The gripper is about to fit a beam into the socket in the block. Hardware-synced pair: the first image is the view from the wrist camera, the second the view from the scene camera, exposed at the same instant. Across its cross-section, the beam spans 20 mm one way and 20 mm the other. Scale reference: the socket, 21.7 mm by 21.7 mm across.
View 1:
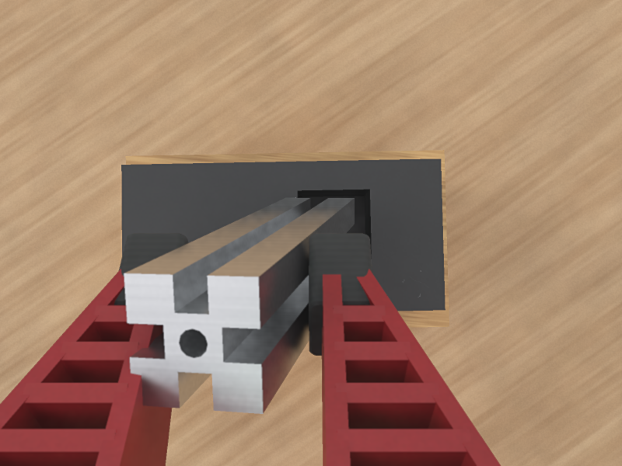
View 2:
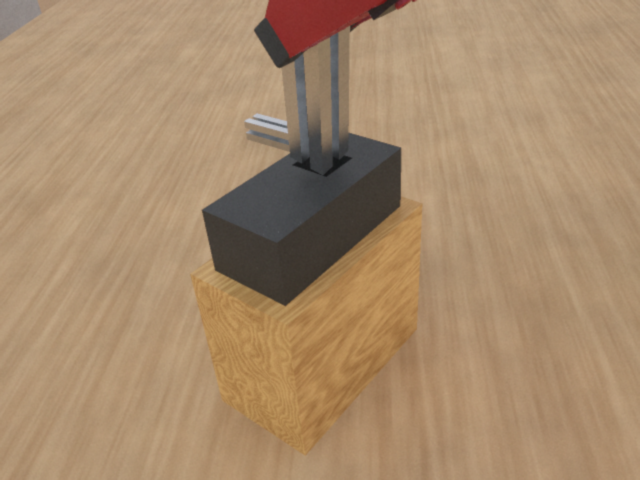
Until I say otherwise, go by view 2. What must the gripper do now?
Swing the beam's rear end 17 deg away from the camera, pivoting on its tip. Move the beam 1.2 mm right and 4.8 mm away from the camera. Then guide it straight in.
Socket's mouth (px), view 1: (334, 226)
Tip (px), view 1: (320, 232)
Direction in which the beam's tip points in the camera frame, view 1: [0.20, -0.16, 0.97]
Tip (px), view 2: (319, 153)
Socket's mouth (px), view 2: (322, 161)
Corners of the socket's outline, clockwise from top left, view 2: (291, 165), (318, 147), (353, 157), (326, 177)
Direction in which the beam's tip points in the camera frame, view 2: [0.03, 0.59, 0.80]
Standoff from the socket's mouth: 6.9 mm
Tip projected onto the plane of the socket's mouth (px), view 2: (320, 166)
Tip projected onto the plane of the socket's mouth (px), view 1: (319, 233)
